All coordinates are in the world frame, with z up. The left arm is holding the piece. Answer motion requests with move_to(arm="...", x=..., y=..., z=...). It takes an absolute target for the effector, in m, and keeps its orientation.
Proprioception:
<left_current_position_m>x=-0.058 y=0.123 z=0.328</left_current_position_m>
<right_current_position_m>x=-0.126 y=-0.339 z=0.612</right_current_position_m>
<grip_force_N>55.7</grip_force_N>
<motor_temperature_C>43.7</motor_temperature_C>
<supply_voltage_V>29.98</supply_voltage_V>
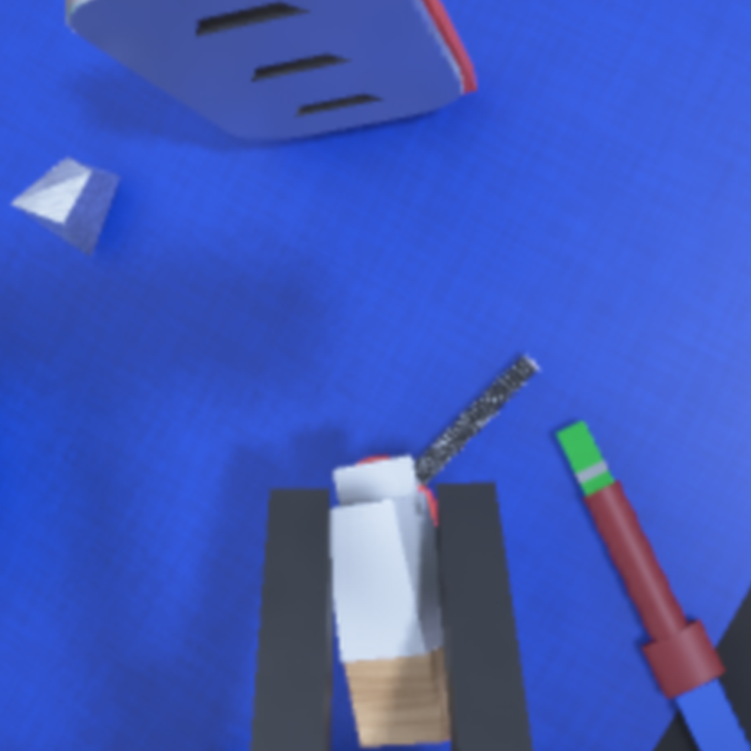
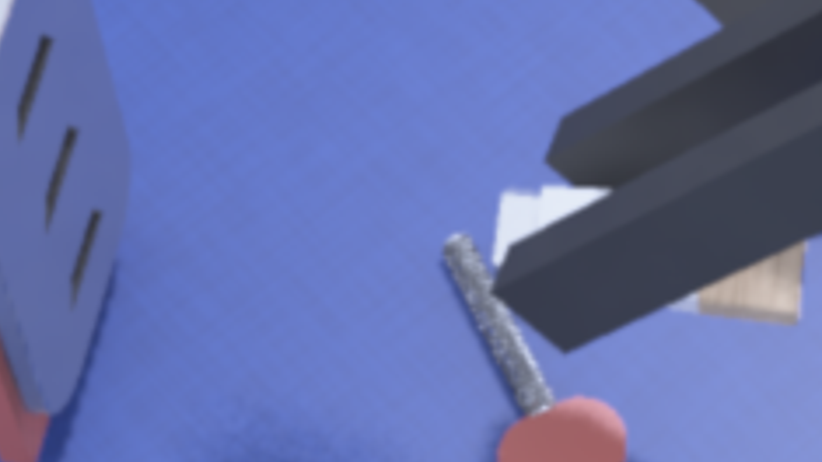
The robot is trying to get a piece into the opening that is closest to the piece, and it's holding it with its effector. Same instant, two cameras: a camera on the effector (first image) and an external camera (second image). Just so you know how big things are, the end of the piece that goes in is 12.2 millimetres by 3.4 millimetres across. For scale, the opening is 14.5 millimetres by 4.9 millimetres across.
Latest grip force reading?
55.7 N
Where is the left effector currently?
x=-0.058 y=0.123 z=0.328
